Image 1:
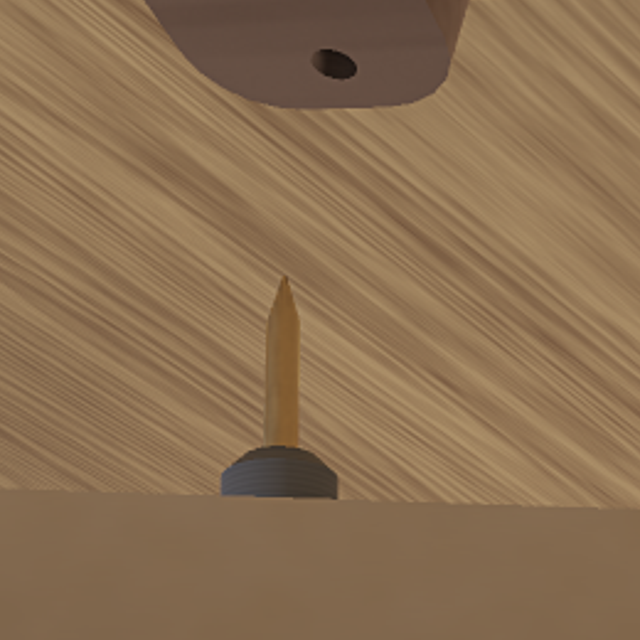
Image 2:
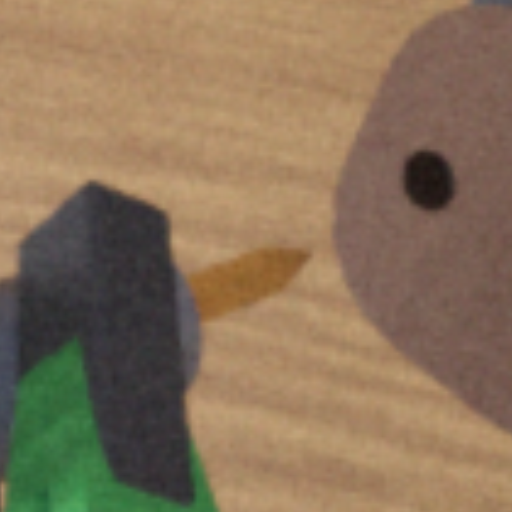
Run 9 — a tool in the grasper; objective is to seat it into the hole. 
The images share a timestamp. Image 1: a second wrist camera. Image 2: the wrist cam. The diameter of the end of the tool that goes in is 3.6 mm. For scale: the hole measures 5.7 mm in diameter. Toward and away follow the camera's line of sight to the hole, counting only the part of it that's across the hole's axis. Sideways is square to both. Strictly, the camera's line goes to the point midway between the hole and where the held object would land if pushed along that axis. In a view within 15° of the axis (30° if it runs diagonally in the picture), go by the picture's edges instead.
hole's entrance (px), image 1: (333, 64)
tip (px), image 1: (284, 277)
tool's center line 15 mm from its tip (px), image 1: (281, 410)
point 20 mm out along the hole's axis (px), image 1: (286, 204)
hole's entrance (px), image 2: (428, 180)
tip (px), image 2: (309, 254)
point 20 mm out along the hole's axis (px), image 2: (356, 192)
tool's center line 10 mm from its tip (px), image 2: (239, 282)
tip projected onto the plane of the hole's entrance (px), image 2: (426, 227)
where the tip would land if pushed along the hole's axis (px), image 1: (358, 54)
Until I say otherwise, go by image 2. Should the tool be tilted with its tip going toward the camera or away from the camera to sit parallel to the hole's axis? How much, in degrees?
away, 14 degrees
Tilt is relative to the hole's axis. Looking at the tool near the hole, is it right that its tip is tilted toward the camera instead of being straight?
Yes
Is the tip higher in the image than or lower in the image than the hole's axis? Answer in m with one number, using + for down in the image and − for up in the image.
+0.0040
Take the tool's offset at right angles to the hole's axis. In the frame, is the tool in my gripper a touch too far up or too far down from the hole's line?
down
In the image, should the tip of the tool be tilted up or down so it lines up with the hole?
down
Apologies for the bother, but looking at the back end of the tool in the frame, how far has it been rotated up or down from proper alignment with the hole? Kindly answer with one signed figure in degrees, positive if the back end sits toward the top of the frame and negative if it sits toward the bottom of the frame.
-5°
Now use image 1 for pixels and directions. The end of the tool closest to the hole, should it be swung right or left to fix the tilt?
It should be swung right.
